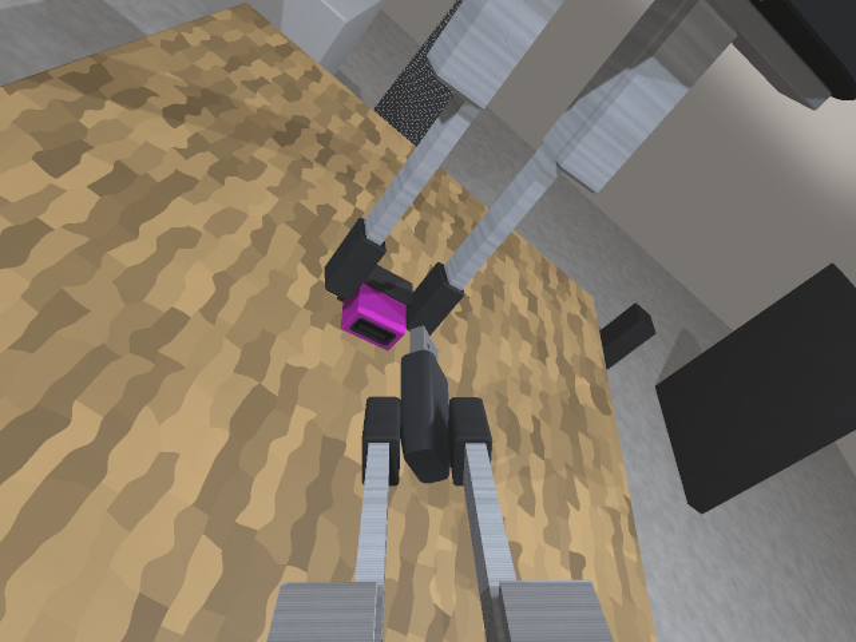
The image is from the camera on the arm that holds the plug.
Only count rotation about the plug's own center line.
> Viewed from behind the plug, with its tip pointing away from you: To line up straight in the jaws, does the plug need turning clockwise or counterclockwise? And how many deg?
Clockwise, 23 deg

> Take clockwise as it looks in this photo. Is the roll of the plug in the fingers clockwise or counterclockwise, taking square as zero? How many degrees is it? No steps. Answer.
Counterclockwise, 23 deg

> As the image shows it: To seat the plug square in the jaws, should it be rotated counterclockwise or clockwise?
Clockwise
